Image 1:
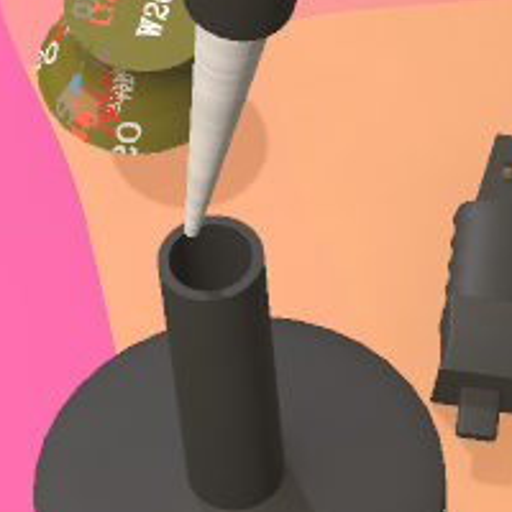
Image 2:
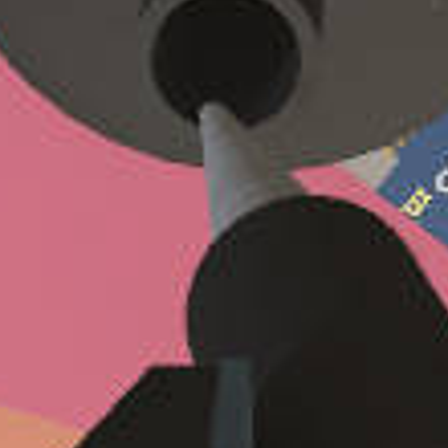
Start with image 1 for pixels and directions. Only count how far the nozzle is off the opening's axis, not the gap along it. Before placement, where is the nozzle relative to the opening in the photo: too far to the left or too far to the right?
It's too far to the left.

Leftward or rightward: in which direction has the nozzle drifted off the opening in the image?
Leftward

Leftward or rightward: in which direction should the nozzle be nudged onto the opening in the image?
Rightward

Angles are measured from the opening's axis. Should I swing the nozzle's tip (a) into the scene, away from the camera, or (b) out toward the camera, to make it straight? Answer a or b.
b

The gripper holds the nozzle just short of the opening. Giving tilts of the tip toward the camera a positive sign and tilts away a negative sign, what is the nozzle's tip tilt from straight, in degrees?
-5.4°

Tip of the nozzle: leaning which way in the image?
Left

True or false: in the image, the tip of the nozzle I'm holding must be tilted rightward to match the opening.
True
